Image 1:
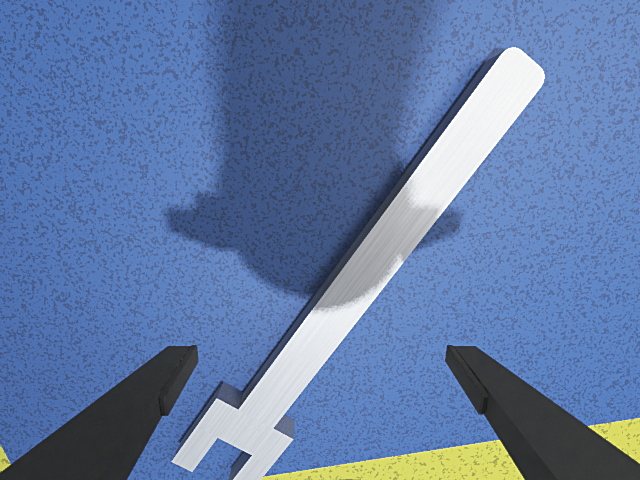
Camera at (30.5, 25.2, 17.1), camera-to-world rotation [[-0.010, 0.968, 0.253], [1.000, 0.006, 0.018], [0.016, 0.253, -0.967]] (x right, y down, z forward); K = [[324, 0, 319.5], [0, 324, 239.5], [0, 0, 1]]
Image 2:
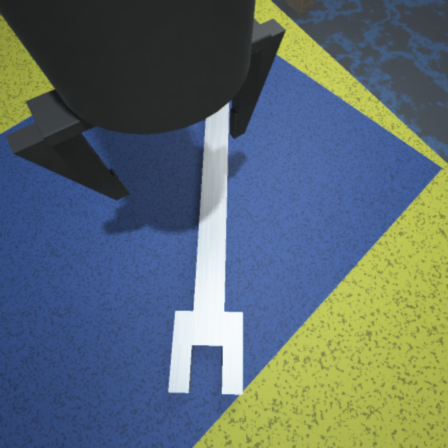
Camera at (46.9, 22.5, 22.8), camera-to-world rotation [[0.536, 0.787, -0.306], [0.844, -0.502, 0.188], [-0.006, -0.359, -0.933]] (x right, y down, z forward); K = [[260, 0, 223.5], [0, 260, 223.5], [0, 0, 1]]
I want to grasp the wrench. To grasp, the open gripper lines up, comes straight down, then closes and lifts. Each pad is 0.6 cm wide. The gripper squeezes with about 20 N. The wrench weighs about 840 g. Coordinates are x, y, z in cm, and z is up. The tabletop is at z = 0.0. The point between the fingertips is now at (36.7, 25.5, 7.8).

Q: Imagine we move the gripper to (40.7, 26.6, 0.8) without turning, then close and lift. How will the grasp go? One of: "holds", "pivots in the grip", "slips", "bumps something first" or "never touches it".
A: pivots in the grip

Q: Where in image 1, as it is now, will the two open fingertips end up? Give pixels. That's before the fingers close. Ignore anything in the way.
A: (267, 342) and (409, 342)

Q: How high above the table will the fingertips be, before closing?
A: 0.8 cm

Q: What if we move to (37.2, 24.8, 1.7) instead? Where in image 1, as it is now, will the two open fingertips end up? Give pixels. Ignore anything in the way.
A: (226, 291) and (382, 291)

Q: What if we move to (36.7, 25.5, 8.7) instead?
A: (188, 370) and (456, 370)
